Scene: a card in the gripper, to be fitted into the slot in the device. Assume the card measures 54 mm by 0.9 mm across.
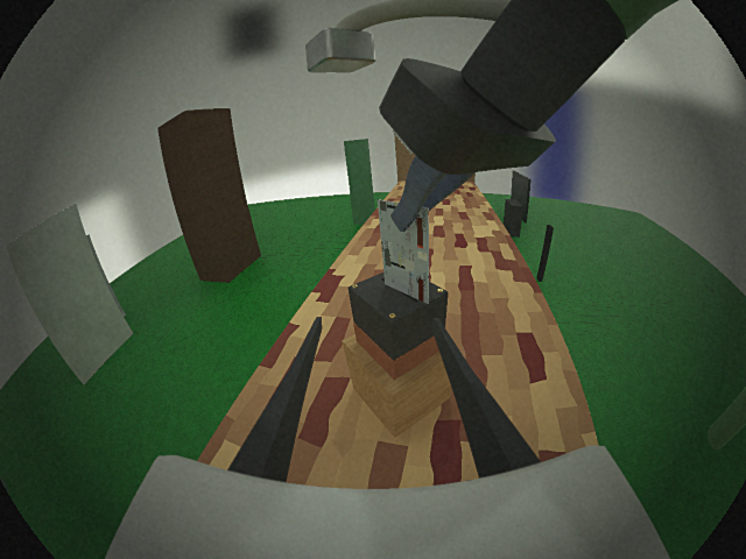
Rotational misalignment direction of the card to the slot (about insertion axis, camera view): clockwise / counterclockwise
counterclockwise
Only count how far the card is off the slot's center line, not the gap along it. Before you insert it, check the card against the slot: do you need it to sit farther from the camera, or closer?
Farther
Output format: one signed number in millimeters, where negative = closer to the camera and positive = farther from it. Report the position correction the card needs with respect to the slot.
8.2
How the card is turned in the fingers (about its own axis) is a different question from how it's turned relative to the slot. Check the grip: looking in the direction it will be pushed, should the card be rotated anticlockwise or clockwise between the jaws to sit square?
It should be rotated clockwise between the jaws.
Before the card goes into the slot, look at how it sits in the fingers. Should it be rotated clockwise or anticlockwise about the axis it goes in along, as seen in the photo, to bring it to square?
It should be rotated clockwise.
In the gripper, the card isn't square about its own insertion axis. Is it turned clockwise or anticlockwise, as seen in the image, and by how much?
anticlockwise, 6°
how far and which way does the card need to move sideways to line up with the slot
6.5 mm left
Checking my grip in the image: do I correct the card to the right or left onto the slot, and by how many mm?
Left, 6.5 mm
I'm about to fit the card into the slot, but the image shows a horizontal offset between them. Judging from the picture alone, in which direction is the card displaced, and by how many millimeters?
Right, 6.5 mm.
